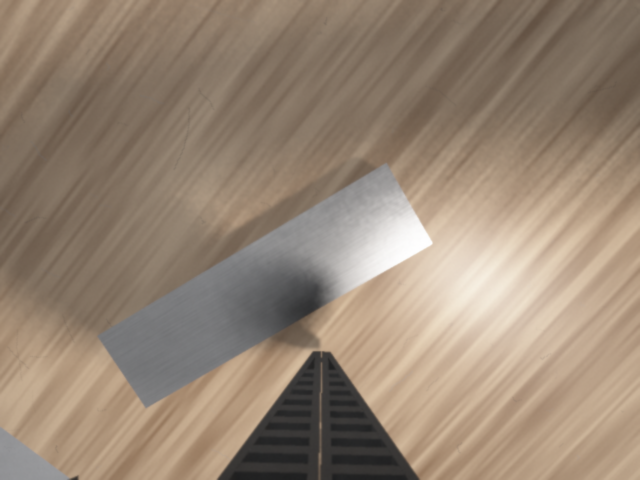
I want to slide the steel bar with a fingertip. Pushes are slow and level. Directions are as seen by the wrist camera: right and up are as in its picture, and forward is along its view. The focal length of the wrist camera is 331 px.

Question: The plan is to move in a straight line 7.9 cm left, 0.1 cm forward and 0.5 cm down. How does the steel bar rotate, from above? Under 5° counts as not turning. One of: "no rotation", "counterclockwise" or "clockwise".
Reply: clockwise
